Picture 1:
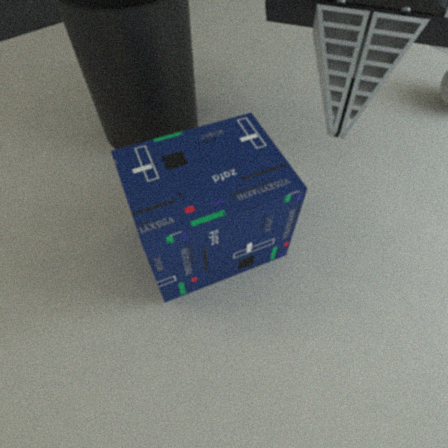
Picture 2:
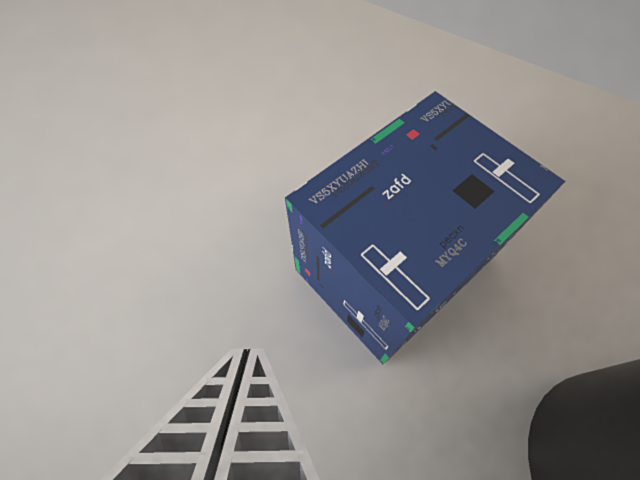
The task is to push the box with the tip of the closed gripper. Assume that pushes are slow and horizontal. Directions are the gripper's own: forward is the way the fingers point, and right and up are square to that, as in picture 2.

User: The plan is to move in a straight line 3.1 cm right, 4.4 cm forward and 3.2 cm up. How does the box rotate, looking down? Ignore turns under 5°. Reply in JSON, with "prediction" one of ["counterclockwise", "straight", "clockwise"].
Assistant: {"prediction": "clockwise"}

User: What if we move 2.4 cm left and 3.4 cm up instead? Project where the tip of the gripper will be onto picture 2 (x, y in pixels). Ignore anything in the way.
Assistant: (147, 269)
